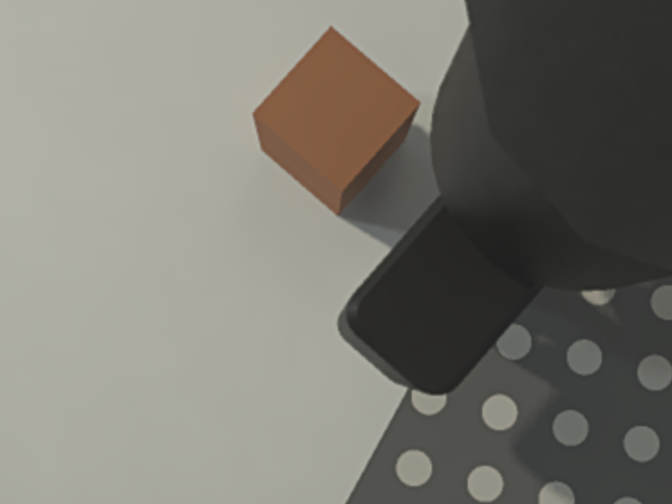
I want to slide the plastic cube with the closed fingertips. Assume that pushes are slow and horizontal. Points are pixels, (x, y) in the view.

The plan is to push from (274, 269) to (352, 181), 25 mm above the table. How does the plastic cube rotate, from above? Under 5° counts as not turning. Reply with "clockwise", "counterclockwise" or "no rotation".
counterclockwise
